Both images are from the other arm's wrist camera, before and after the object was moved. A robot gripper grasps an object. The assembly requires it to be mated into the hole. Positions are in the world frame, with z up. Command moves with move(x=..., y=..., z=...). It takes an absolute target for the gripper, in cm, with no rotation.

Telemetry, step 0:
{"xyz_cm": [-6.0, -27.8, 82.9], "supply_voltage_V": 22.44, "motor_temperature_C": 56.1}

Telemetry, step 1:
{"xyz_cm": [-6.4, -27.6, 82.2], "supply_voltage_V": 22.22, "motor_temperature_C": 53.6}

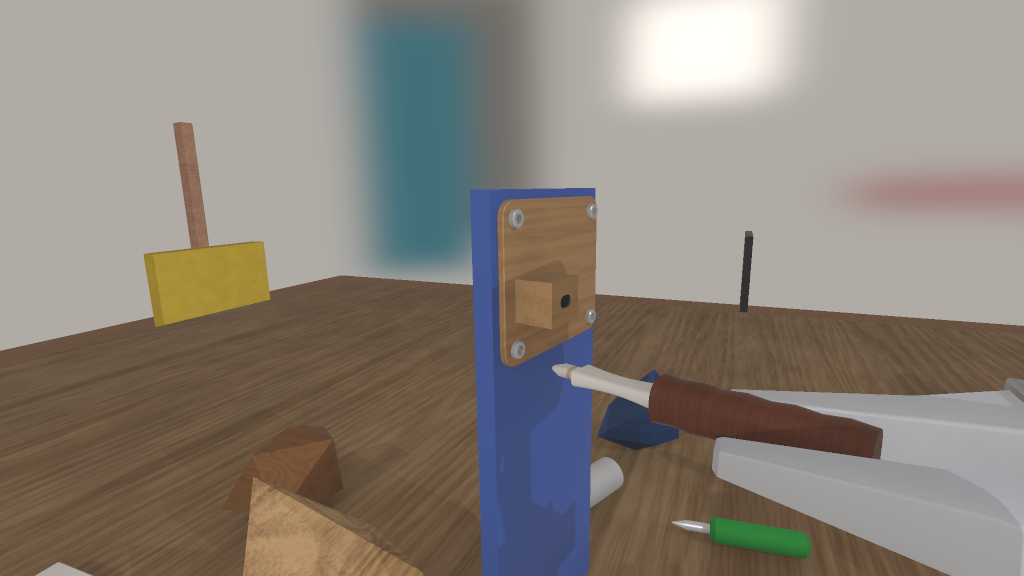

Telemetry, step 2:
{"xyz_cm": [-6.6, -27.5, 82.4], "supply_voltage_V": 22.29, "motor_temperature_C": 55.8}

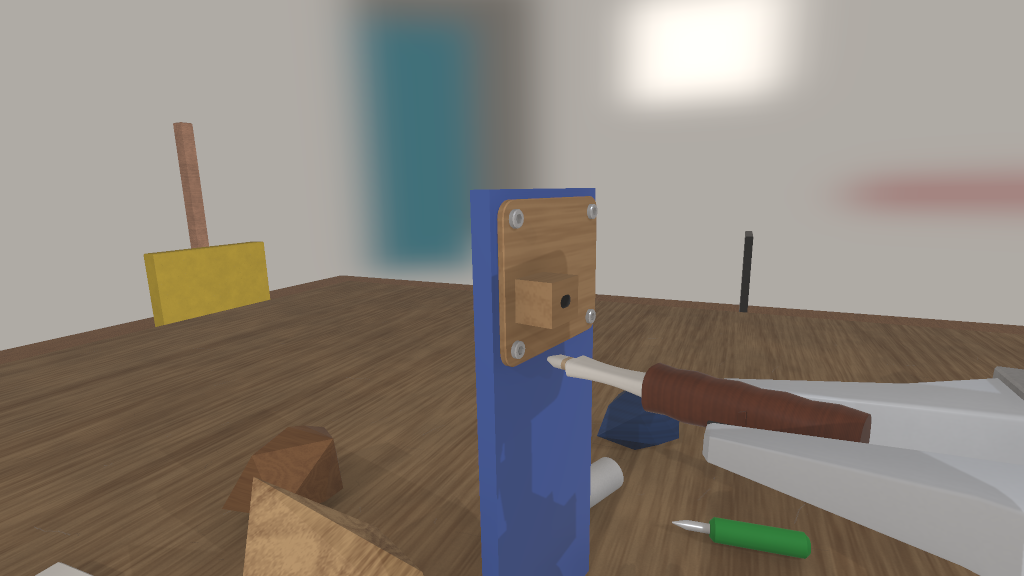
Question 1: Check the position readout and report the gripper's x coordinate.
-6.6
